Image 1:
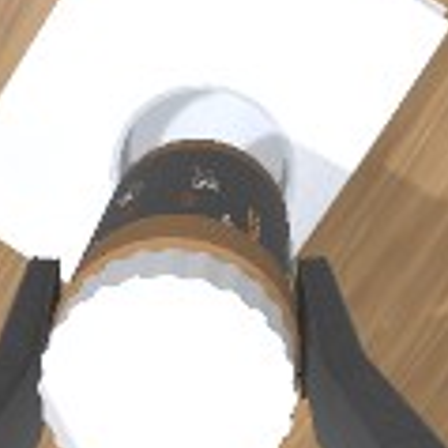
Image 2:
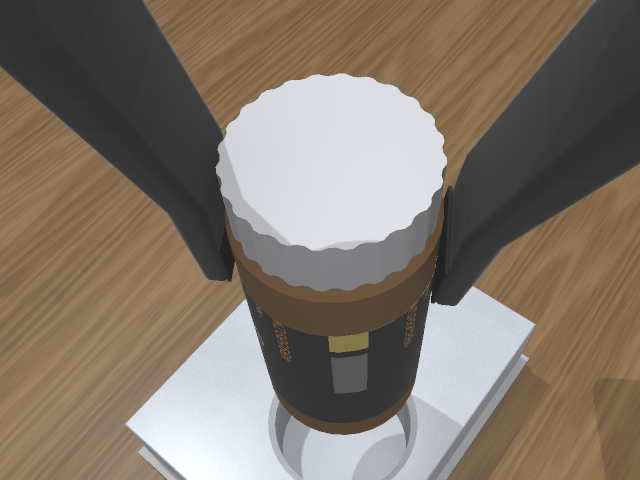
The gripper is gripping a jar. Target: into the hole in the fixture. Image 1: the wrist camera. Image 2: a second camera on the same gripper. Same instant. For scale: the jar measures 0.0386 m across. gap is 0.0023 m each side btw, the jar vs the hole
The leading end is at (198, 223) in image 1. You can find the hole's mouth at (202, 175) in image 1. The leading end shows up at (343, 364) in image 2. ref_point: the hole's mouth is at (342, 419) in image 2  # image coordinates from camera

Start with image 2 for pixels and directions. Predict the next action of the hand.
It's lined up and straight, so slide it straight in.
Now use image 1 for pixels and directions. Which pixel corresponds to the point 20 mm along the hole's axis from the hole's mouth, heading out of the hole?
(198, 196)
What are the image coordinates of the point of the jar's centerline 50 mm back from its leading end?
(182, 308)
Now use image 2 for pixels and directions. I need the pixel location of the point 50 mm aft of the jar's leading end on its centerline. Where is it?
(337, 266)
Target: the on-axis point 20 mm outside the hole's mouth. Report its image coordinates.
(340, 396)
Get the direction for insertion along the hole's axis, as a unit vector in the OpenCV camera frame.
[0.05, 0.55, 0.83]
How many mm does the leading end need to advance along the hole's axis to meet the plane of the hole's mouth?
43.0 mm
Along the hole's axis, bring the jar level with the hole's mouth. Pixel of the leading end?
(346, 418)
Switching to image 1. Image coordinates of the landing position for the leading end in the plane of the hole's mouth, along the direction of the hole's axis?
(207, 174)
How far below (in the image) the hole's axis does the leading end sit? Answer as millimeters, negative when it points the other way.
-0.2
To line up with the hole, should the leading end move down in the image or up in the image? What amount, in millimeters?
down, 0.2 mm
